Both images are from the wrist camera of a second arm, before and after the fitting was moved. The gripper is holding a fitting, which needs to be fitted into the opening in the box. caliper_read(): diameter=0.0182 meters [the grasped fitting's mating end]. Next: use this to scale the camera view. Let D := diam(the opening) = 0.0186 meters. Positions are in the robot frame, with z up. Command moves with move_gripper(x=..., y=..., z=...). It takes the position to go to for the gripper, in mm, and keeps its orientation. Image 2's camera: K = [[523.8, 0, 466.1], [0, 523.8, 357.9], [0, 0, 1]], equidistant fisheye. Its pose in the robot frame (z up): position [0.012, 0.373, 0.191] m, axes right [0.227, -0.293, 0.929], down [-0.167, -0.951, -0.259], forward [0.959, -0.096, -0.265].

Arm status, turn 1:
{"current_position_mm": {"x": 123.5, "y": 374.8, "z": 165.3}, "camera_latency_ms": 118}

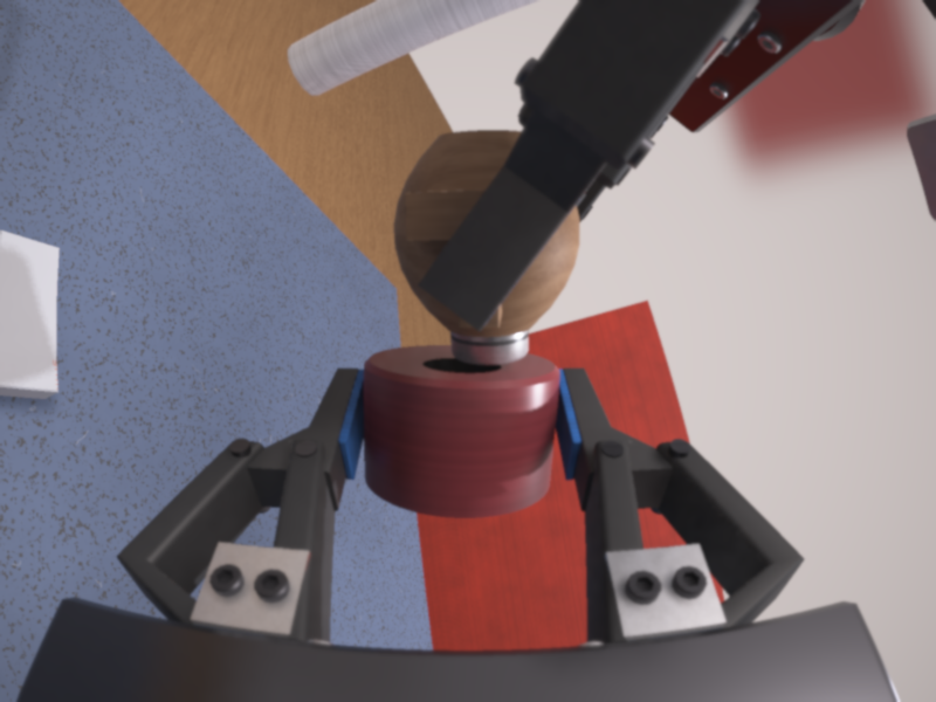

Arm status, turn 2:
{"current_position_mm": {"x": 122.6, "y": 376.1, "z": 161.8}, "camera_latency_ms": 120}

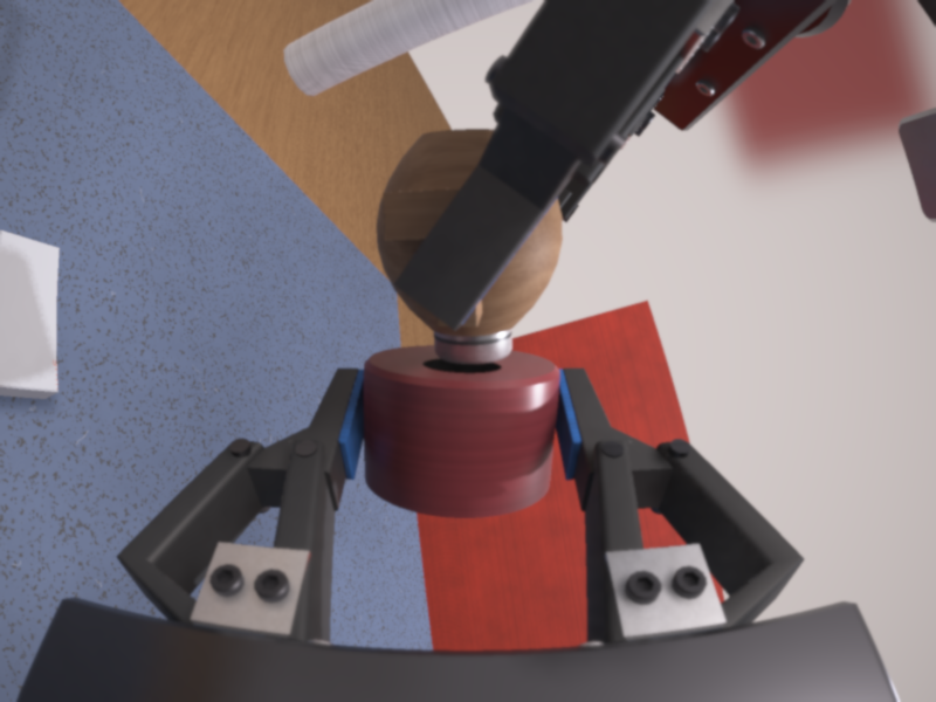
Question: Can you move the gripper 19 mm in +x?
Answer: move_gripper(x=141.6, y=376.1, z=161.8)
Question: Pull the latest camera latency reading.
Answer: 120 ms
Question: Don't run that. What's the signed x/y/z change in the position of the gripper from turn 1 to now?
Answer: {"x": -0.9, "y": 1.3, "z": -3.5}
